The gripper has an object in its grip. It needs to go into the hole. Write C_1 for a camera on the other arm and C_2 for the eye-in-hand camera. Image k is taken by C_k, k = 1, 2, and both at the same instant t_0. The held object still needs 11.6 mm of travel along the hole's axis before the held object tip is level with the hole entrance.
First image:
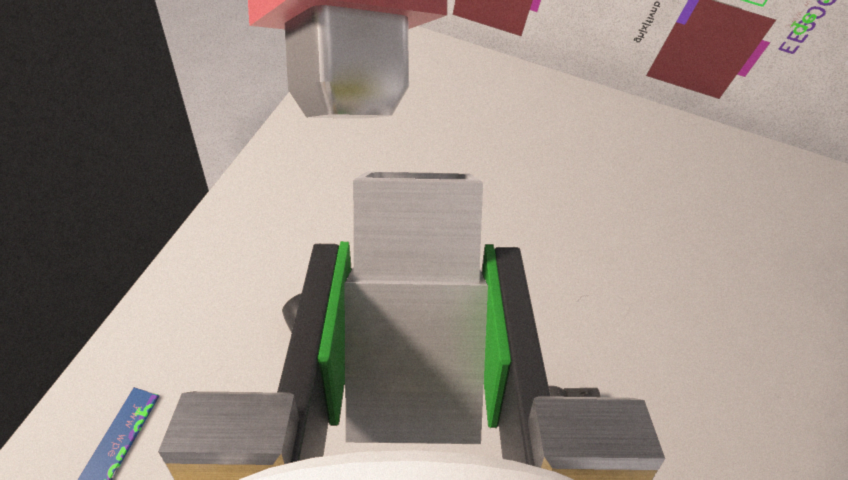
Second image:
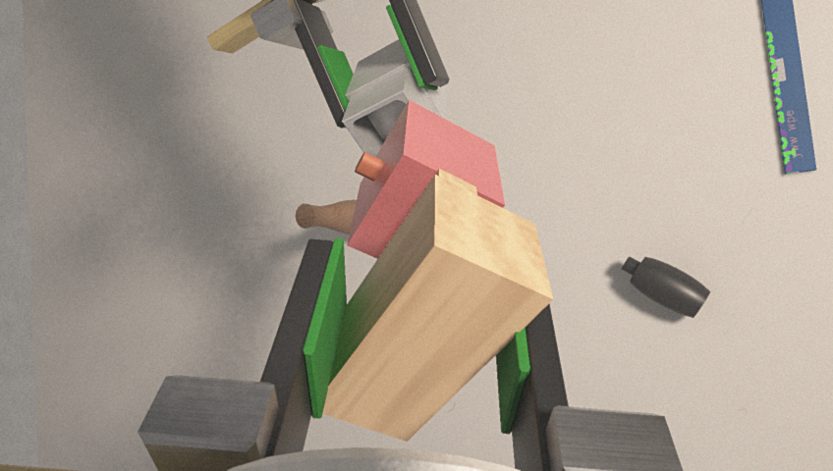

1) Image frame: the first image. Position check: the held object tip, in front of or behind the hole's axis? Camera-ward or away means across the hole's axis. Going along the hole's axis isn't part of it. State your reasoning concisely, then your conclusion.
The first image: leading end at (348,116), hole at (418,175)
The second image: leading end at (426,134), hole at (390,135)
Let g be the gap along the axis, d the offset away from the first image's camera, and s the offset to the right in the first image
s ≈ -14.4 mm
In the first image it looks 11.6 mm out along the axis: 1.0 g + 0.06 d = 11.6
In the second image it looks 10.9 mm across the axis (right is positive): 0.71 d - 0.71 s = 10.9
Solving: g = 11.5 mm, d = 1.0 mm
Final answer: Behind

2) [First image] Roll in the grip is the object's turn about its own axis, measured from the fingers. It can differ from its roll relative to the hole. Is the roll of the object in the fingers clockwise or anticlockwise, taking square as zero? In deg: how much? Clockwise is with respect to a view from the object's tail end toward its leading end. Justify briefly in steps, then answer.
Across its leading end, its midline runs from (315,116) to (379,117)
Square in the fingers, that would run from (325,115) to (369,117)
So it's rolled about 26° clockwise
Final answer: Clockwise, 26 degrees

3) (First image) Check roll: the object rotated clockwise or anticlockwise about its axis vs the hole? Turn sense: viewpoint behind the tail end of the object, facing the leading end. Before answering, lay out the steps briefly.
Across its leading end, its midline runs from (315,116) to (379,117)
Matched to the hole, that would run from (314,117) to (383,116)
So it's rolled about 32° anticlockwise
Final answer: Anticlockwise
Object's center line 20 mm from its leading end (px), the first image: (344,12)
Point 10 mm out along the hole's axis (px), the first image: (419,126)
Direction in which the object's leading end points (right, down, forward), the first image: [0.01, 0.98, 0.18]
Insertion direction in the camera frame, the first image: [-0.02, 0.98, 0.18]
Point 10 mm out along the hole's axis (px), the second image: (387,150)
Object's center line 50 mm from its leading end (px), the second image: (423,231)
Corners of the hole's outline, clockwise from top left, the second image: (348,123), (401,96), (432,147), (380,170)
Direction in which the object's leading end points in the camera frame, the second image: [0.03, -0.62, 0.79]
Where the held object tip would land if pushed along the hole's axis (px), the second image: (428,117)
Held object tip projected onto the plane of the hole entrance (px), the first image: (348,174)

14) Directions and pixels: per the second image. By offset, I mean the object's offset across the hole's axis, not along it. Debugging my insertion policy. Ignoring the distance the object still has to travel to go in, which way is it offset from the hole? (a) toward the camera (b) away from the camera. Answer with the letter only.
a
